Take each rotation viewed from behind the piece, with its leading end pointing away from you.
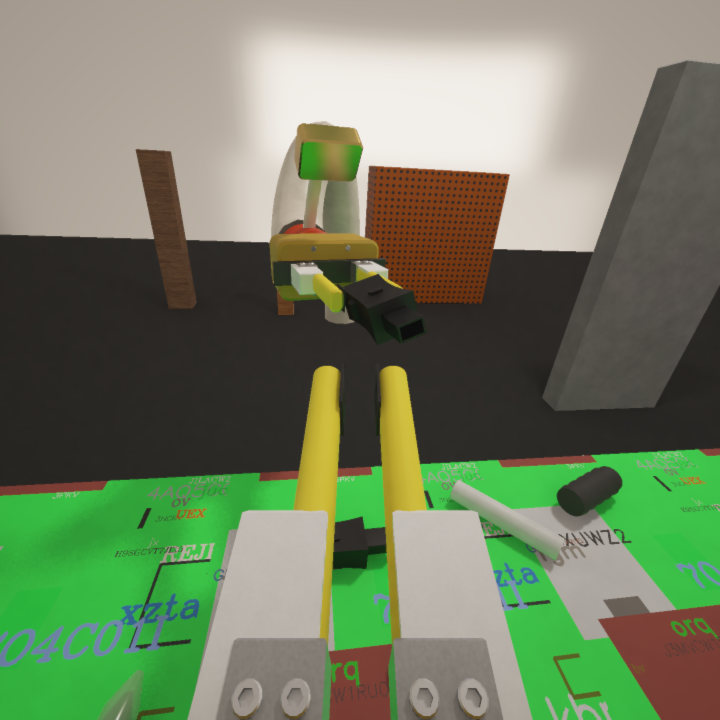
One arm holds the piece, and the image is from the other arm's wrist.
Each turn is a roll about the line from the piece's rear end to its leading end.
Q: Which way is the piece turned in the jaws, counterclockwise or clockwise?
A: Clockwise

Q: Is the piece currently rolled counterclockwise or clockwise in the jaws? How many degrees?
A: Clockwise, 17°
